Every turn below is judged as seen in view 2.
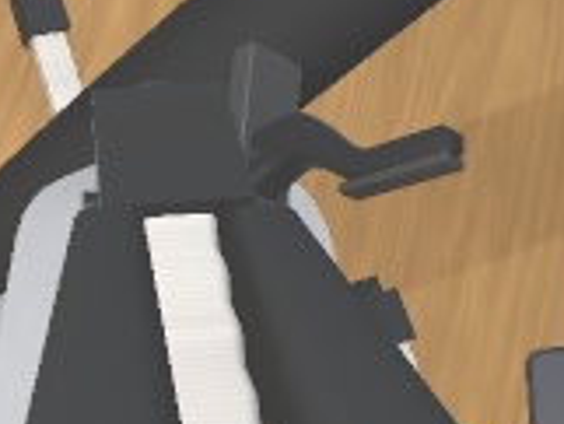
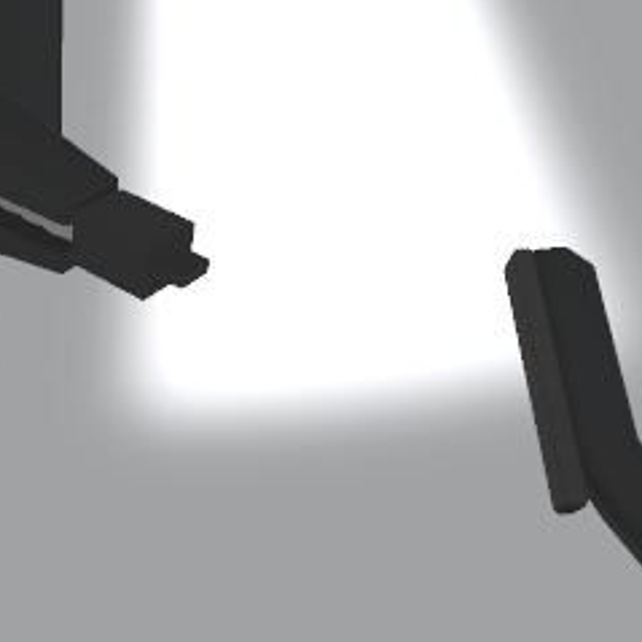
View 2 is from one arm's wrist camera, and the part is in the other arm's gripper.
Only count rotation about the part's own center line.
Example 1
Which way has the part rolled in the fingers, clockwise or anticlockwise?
clockwise
